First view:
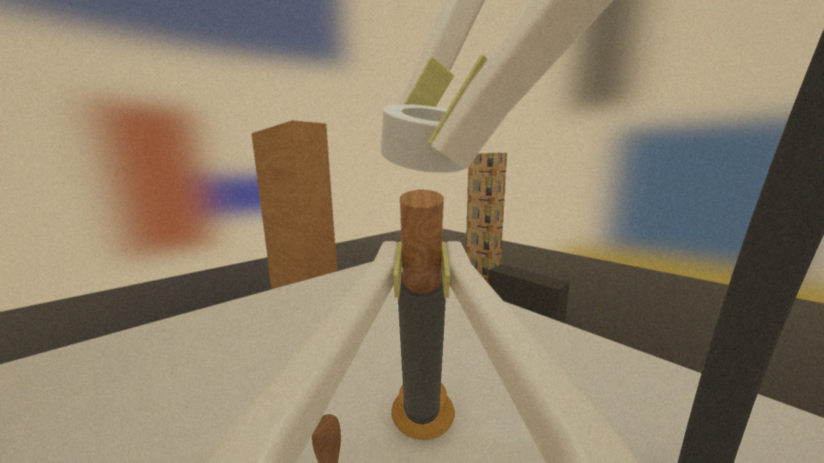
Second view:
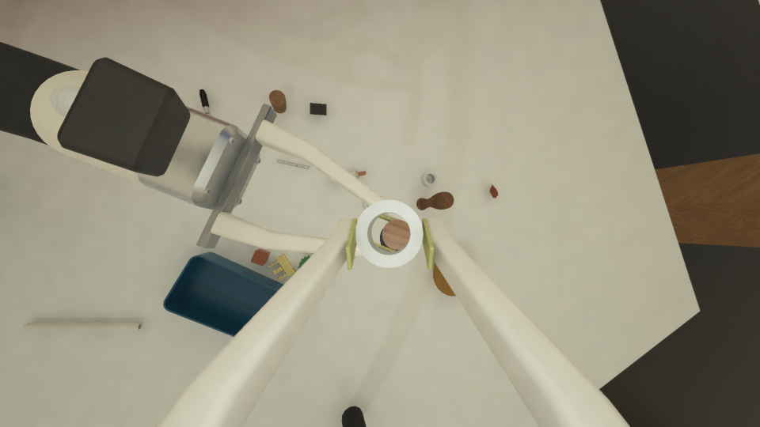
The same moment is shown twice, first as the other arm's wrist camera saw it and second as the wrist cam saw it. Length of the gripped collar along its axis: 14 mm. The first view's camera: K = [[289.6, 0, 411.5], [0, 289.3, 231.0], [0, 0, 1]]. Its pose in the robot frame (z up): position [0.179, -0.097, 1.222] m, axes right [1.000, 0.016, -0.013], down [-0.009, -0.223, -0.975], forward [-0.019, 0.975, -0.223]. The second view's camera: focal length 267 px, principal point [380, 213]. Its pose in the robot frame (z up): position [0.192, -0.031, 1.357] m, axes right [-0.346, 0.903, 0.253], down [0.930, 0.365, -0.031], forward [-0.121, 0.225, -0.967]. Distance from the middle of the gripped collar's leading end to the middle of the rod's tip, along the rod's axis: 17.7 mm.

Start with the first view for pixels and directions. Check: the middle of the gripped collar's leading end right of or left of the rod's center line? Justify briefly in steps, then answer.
Leading end at [425, 156], rod at [421, 198]
Gap along the axis ≈ 17.7 mm
Pushed straight on, it lands at [425, 201]
Its miss has a component of 3.7 px right
Scale that way ≈ 2.57 px/mm
Offset = 3.7 / 2.57 = 1.4 mm
Final answer: right
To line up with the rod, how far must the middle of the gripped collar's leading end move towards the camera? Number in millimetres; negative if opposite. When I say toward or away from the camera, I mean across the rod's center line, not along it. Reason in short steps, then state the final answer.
Leading end at [425, 156], rod at [421, 198]
Gap along the axis ≈ 17.7 mm
Pushed straight on, it lands at [425, 201]
Its miss has a component of 3.7 px closer to the camera
Scale that way ≈ 1.08 px/mm
Offset = 3.7 / 1.08 = 3.4 mm
Final answer: -3.4
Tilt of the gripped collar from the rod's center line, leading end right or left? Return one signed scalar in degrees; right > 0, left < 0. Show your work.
Leading end at [425, 156]
10 mm back along its center line: [429, 126]
If it were straight, that would be at [425, 126]
The difference has a component of 4.0 px right
At about 3.0 px/mm, that's 4.0 / 3.0 = 1.3 mm
Its rear end leans asin(1.3 / 10) = 7° that way, so its leading end points left
Final answer: -7
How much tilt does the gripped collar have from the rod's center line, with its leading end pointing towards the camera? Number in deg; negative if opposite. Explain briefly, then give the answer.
If it were straight, the gripped collar would be seen about 74° from end-on
It's seen about 73° from end-on
Its rear end leans 74 - 73 = 1° closer to the camera, so its leading end points farther from the camera
Final answer: -1
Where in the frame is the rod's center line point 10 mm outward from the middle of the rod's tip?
[421, 173]
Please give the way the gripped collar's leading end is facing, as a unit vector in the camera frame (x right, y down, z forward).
[-0.11, 0.84, 0.53]
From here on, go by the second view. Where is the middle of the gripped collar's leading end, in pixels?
[390, 232]
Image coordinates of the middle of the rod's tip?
[397, 234]
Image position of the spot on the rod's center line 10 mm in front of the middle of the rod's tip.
[397, 233]
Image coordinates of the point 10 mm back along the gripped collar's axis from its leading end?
[389, 233]
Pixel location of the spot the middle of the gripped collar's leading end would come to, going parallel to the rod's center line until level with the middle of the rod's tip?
[390, 234]
